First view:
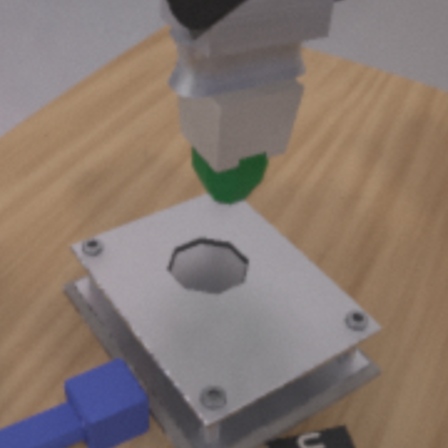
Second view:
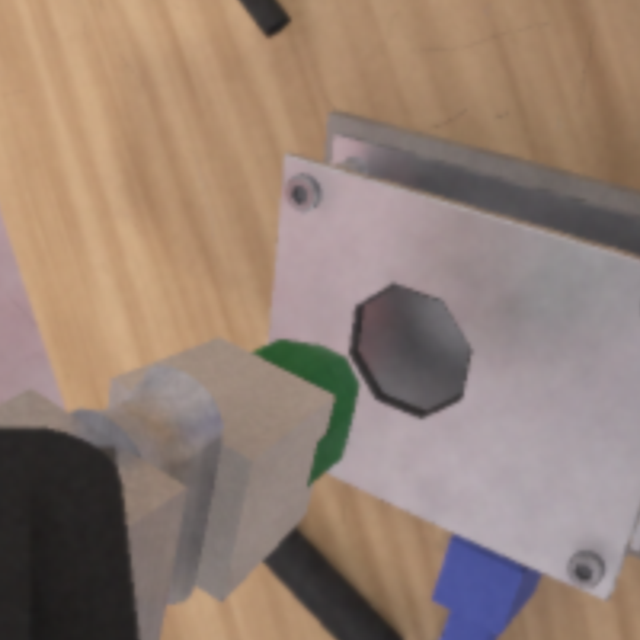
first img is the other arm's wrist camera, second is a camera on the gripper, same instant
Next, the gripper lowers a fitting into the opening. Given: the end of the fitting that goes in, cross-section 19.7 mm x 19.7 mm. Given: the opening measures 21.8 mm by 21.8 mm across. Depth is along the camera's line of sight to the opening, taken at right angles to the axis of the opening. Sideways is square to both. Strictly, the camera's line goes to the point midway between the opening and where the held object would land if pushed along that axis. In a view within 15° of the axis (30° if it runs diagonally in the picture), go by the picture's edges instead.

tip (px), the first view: (227, 191)
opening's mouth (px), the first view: (208, 264)
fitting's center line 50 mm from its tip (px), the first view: (243, 28)
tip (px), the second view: (327, 381)
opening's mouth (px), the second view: (408, 352)
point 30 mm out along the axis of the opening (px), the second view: (307, 425)
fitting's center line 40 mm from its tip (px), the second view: (152, 502)
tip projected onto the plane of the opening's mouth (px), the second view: (409, 323)
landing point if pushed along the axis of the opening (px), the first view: (221, 257)
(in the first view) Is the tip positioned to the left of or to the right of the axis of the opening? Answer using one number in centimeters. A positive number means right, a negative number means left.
0.38
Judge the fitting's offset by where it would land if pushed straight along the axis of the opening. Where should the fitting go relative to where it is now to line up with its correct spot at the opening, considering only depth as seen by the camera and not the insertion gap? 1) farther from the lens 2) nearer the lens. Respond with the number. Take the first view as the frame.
2
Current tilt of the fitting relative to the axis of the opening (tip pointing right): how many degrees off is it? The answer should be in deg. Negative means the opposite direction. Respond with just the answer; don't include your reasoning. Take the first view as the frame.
-1.2
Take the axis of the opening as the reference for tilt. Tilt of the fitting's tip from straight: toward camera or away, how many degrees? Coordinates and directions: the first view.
Away, 1.5°
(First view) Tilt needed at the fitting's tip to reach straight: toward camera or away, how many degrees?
Toward, 1.5°
